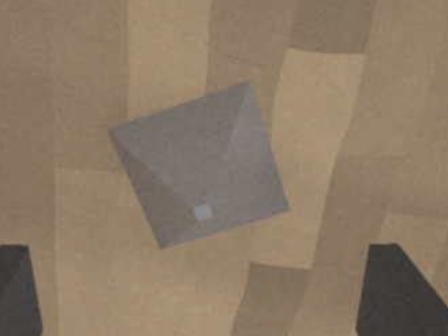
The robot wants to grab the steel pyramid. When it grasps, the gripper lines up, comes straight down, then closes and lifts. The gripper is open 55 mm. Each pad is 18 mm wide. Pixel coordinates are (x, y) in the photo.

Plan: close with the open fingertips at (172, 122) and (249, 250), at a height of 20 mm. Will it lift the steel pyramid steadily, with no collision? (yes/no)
no
